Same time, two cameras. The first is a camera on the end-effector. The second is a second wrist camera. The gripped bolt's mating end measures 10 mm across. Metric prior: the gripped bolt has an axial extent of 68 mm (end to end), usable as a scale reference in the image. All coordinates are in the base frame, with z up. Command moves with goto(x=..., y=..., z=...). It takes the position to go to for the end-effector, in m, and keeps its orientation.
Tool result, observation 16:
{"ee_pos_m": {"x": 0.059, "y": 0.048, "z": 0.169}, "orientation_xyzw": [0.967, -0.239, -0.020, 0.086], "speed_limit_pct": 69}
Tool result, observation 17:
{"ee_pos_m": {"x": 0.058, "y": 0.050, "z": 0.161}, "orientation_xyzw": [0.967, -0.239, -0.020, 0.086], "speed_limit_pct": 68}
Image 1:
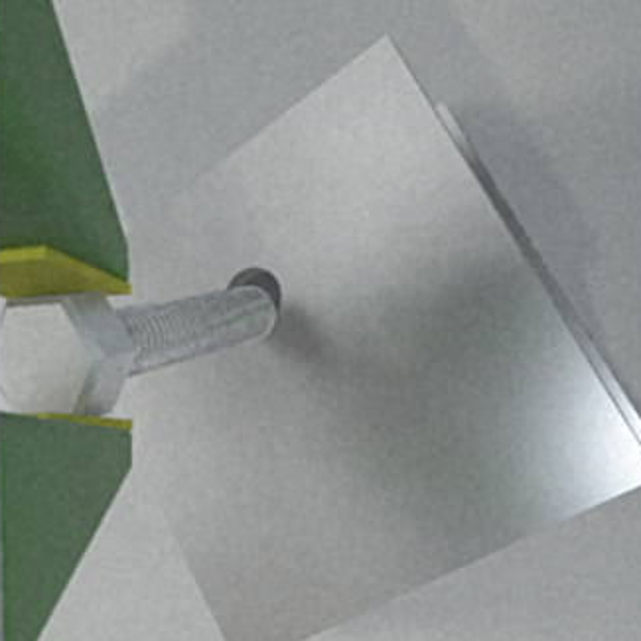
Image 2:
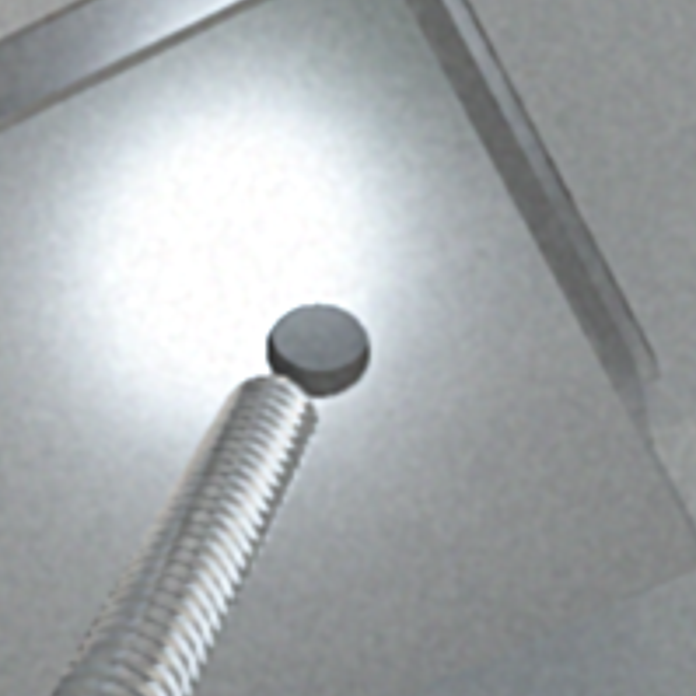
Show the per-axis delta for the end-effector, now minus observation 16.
{"x": -0.001, "y": 0.002, "z": -0.008}

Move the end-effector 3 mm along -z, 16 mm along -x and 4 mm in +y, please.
goto(x=0.042, y=0.054, z=0.158)

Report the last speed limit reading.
68%
